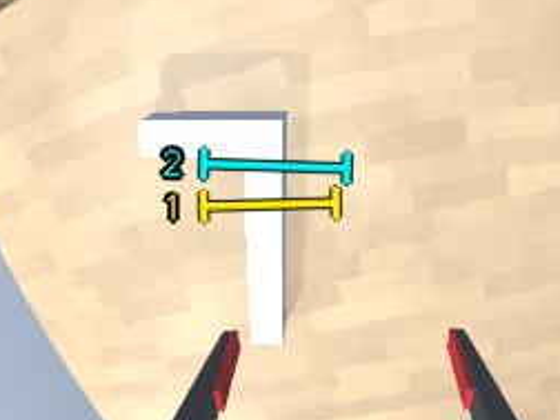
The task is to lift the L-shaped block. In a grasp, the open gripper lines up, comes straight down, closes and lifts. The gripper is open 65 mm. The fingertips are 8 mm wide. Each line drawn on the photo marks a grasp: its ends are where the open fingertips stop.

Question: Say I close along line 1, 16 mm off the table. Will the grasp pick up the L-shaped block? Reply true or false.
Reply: true
